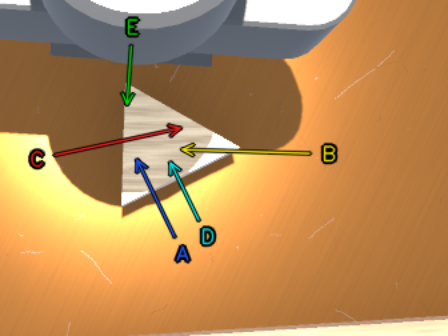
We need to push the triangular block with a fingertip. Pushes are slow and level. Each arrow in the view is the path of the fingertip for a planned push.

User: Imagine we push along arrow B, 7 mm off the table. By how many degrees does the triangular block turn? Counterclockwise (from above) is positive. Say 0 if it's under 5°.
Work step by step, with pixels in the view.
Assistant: The push goes from (309, 153) to (182, 149).
In the view, it goes mostly left.
The center of mass is at (161, 147).
The push's line passes through the center of mass.
Pushing left, through the center of mass, slides it with almost no turn.
Answer: 0
